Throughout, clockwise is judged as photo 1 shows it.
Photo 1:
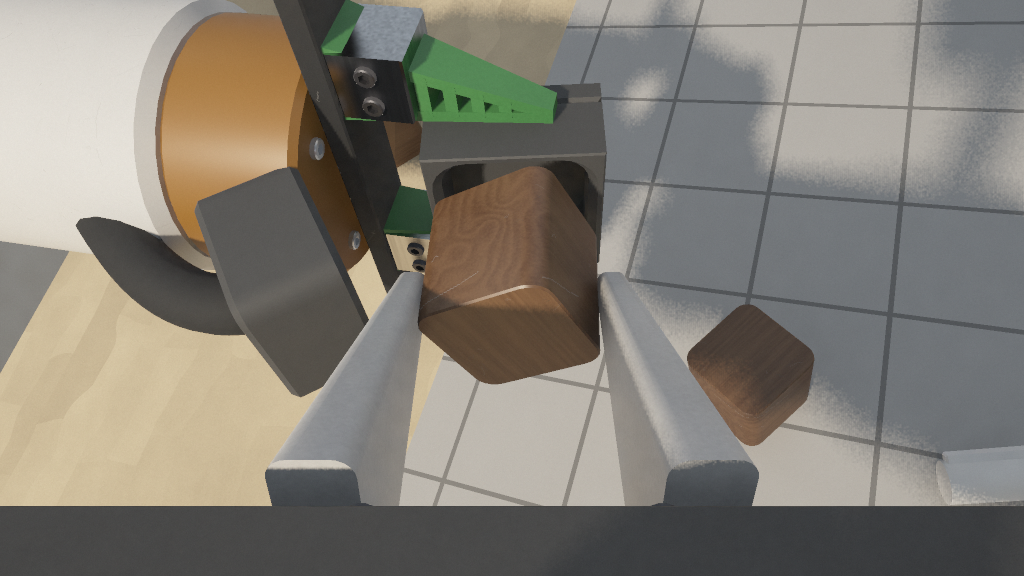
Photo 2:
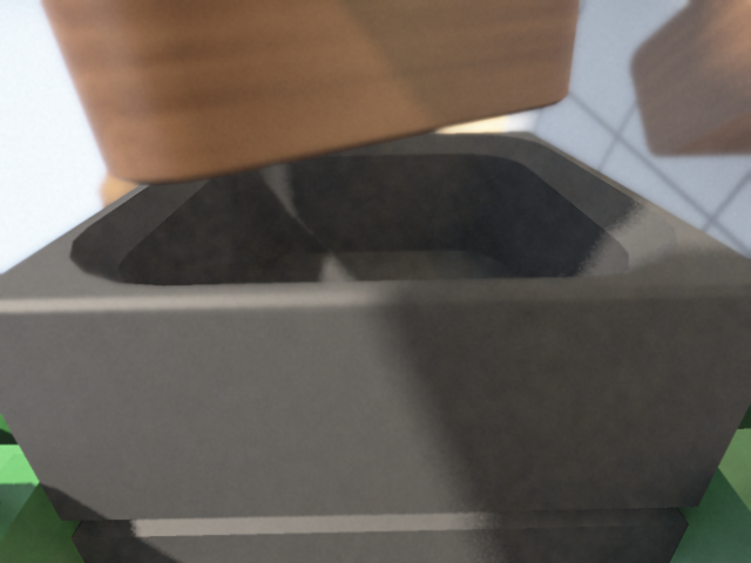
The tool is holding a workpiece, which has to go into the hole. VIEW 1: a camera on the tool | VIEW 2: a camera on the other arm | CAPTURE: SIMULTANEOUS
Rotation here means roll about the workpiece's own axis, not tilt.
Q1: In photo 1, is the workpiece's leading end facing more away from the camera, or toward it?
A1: Away

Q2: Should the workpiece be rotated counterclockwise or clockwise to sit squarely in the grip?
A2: Clockwise
